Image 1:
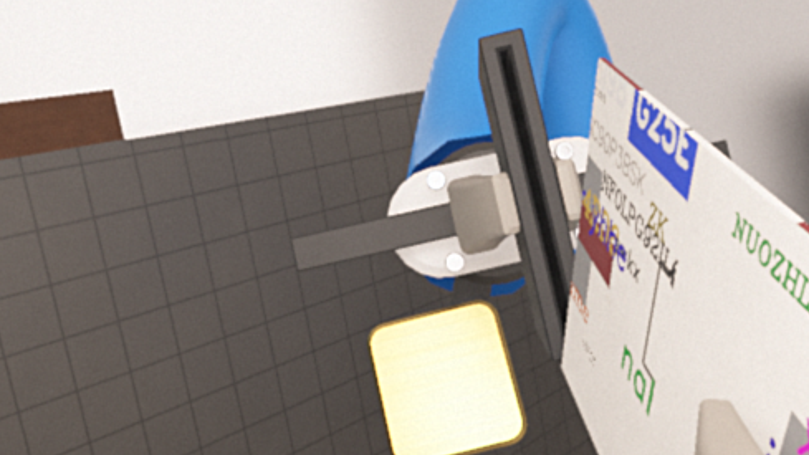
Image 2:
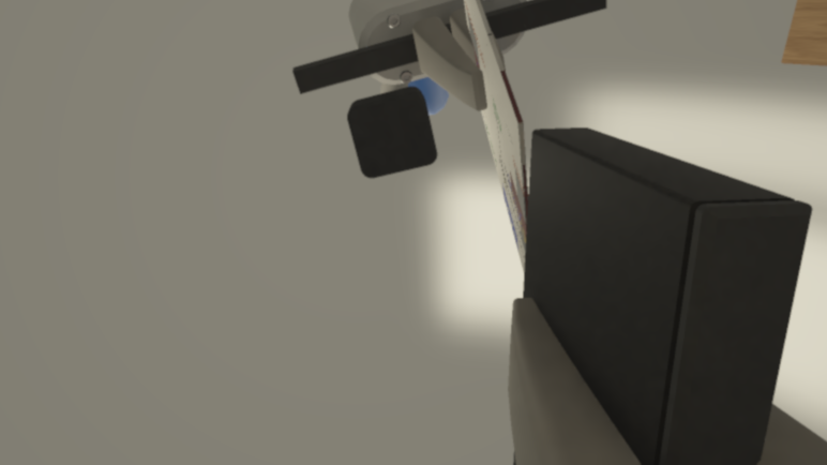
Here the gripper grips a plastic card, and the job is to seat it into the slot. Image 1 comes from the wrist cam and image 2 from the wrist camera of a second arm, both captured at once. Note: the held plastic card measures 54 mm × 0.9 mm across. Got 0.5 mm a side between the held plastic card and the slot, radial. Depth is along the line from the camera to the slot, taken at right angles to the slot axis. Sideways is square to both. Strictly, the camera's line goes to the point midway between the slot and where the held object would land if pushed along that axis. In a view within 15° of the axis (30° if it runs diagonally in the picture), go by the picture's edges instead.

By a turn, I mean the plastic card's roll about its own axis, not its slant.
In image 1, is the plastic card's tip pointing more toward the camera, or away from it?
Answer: Away
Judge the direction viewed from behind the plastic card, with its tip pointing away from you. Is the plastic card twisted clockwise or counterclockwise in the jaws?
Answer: Clockwise
